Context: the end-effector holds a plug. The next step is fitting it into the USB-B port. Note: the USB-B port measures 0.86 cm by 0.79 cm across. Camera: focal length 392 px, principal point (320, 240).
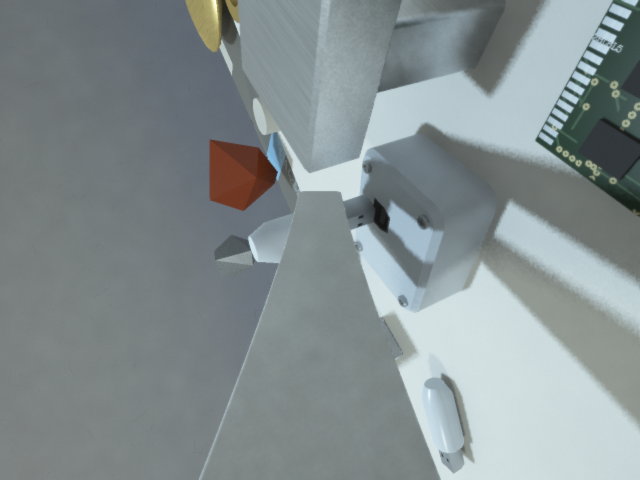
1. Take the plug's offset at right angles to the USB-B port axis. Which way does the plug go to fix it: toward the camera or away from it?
Toward the camera, 5 mm.
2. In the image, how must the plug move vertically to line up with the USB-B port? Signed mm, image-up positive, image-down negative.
-4 mm
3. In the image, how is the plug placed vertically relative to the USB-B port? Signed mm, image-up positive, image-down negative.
+4 mm
